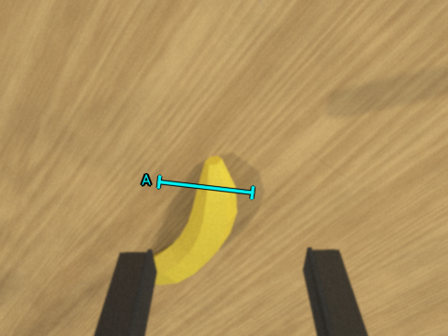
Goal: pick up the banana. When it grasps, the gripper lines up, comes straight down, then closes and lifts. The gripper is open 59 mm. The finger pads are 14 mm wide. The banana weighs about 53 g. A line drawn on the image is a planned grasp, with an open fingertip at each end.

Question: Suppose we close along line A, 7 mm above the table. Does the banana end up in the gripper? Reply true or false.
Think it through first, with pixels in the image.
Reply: Open fingertips: (159, 181) and (252, 192)
Way in: clear.
The fingers overlap it by 16 mm from their tips.
Width at the pads: 26 mm
Once gripped, the pads press on it about 10° from head-on.
Weight: about 53 g
Center of mass: (193, 239), 46 mm horizontally from the middle of where it's gripped
The pads can hold that.
Answer: true
